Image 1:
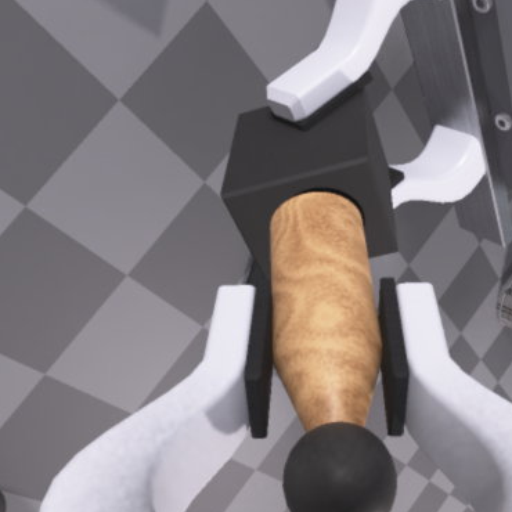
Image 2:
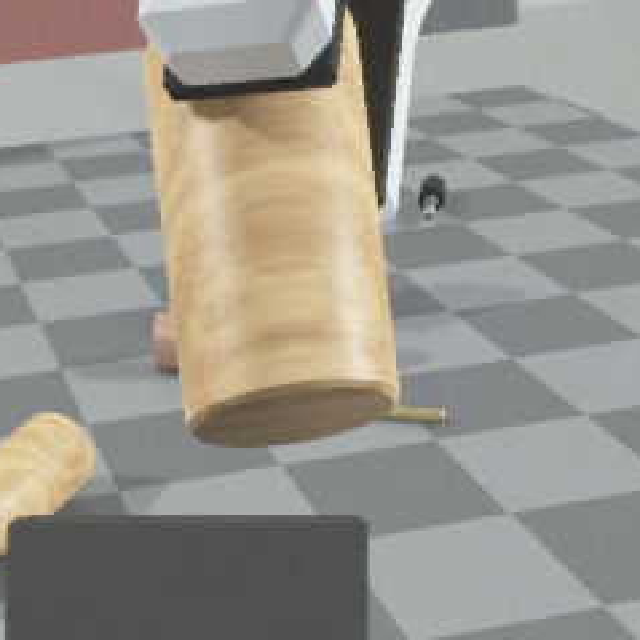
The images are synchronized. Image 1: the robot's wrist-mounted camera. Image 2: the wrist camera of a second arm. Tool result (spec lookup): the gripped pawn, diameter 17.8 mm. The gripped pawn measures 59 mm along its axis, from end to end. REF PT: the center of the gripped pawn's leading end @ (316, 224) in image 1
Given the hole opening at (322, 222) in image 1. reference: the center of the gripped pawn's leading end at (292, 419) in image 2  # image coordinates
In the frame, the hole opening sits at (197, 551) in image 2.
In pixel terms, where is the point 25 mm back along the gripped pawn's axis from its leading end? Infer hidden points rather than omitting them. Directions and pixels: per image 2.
(256, 123)
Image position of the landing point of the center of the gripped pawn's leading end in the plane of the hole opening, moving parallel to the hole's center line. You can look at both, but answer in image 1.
(317, 192)
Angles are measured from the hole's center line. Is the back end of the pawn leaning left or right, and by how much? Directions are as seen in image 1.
Right, 5.1°
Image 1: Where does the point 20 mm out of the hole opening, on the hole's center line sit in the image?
(321, 287)
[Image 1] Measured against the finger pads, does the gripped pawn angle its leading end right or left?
left
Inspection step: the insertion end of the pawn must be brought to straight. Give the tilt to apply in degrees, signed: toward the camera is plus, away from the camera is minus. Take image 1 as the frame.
-6.0°
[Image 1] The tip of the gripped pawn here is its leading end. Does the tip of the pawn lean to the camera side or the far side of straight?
It leans to the camera side, by 6.0°.
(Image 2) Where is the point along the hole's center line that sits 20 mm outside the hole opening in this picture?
(199, 319)
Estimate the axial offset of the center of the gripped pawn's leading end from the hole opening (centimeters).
1.08 cm
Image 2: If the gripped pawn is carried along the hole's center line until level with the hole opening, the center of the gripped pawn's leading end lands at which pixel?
(291, 547)
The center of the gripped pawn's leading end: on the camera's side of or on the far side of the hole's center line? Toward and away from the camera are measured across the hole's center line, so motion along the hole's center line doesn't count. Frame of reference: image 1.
camera's side
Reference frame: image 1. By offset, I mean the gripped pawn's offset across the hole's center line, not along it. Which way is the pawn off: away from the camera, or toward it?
toward
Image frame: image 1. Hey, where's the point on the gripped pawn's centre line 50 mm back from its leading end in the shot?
(339, 475)
